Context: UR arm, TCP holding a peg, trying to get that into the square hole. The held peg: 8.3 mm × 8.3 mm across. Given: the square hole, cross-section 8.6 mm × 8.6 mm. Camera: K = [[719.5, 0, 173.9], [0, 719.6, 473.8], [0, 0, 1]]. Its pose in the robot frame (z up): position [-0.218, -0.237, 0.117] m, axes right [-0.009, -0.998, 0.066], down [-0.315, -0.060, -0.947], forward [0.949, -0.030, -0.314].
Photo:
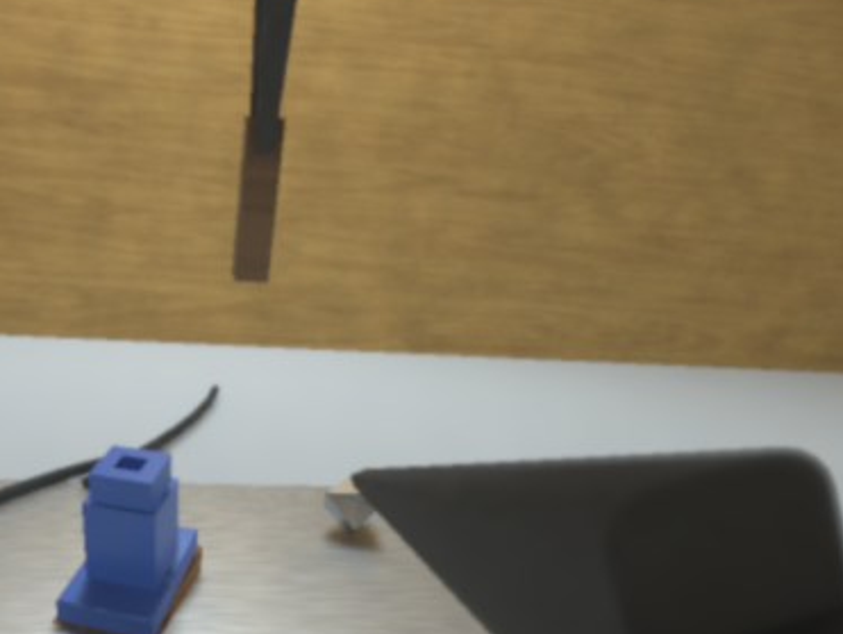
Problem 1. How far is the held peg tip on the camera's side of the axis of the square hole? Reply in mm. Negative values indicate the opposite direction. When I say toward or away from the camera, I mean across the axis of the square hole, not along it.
+10.8
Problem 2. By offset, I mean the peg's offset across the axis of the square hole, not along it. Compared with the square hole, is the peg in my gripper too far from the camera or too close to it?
It's too close to the camera.
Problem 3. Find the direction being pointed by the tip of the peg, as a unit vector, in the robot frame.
[0.14, -0.02, -0.99]
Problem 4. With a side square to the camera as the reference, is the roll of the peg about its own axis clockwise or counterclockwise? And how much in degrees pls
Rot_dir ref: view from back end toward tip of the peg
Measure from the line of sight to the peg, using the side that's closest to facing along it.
Can't tell exactly from this view: somewhere between 1° clockwise and 31° counterclockwise. A closer look or another angle would help.
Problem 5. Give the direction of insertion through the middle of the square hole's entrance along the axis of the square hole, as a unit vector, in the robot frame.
[0.19, -0.06, -0.98]
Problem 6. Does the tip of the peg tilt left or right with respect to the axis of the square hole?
Left
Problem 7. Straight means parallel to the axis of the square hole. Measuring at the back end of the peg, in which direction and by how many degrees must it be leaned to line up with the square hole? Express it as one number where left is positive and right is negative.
+2°
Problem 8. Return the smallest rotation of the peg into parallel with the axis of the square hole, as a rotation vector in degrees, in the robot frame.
[-2, -3, 0]
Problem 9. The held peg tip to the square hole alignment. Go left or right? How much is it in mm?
Left, 31.8 mm
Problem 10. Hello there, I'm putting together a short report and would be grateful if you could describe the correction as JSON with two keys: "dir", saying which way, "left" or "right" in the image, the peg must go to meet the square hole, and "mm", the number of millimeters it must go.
{"dir": "left", "mm": 31.8}
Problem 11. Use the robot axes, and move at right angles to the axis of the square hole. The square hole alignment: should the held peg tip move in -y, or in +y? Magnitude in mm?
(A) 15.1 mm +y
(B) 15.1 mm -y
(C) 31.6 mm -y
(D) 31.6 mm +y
D
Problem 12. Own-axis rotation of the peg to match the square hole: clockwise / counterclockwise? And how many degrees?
Hard to tell from this view: probably between 39° clockwise and 6° clockwise. A closer look or another angle would help.
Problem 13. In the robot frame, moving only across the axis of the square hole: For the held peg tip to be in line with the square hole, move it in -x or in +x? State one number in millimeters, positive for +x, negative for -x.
+11.4
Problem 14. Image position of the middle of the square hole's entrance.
(131, 463)
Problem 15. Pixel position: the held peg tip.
(249, 278)
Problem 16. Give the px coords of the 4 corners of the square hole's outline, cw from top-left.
(122, 455), (148, 459), (139, 472), (112, 467)
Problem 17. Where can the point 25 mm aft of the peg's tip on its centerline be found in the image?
(259, 171)
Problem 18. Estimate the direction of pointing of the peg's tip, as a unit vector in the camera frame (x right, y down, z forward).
[-0.05, 0.89, 0.44]
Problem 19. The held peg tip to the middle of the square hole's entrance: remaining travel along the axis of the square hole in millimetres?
59.1 mm
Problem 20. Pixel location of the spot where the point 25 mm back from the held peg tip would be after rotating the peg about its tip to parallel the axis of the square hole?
(256, 171)
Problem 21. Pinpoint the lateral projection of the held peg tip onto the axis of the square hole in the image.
(126, 267)
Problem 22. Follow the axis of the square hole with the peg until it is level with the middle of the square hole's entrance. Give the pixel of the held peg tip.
(237, 482)
